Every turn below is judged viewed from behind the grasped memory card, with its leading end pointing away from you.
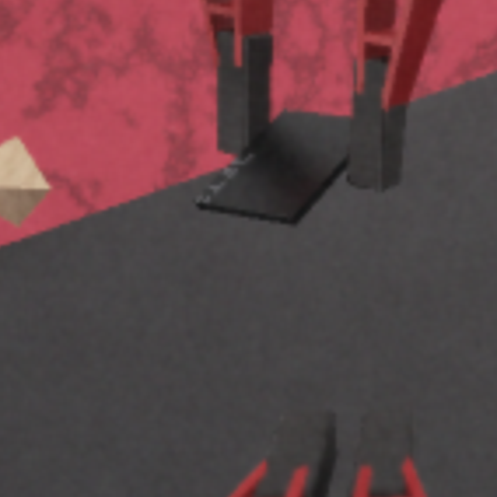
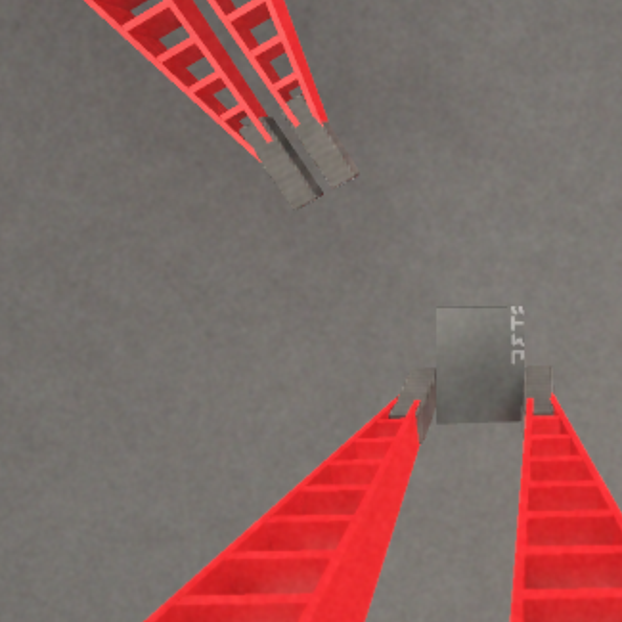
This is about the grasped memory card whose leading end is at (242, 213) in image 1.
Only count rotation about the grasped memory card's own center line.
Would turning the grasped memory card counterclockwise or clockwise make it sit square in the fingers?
Counterclockwise
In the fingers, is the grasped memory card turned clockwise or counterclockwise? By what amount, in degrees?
6.7 deg clockwise
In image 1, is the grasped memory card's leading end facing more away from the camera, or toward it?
Toward
